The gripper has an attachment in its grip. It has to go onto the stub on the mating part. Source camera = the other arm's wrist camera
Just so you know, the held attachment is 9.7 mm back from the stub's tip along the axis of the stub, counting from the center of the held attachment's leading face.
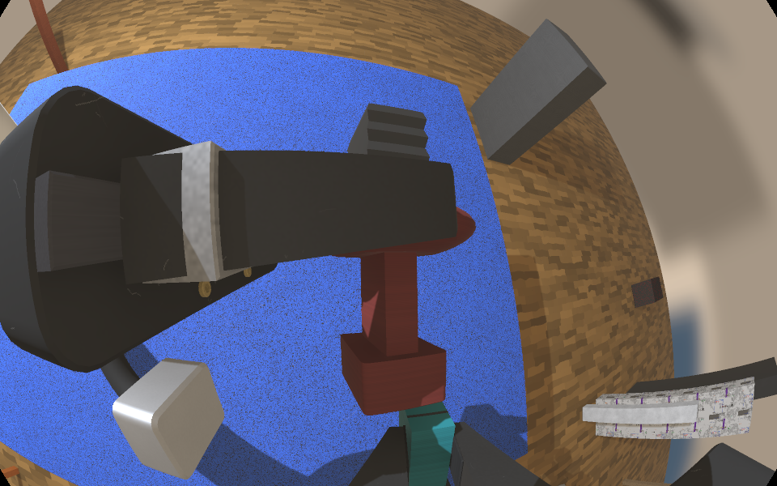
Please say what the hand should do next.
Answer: Swing the attachment's rear end 9 degrees towards the camera, pivoting on its leading end. Twist it 12 degrees clockwise, as seen from its rear end. Shift the attachment 12.6 mm right and 1.5 mm away from the camera. Then push it straight on.
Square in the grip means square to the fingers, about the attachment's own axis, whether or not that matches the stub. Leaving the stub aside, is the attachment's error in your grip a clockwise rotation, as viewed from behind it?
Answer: No
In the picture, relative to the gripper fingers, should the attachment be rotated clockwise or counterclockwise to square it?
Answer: It should be rotated clockwise.
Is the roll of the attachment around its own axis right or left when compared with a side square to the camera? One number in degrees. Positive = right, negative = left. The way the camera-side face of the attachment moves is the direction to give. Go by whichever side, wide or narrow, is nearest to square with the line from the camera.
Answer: +18
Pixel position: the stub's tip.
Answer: (424, 407)
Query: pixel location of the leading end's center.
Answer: (387, 386)
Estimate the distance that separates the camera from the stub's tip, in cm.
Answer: 10.2 cm
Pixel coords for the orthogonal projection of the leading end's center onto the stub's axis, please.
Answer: (425, 384)
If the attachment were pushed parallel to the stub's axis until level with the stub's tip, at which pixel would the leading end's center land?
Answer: (387, 409)
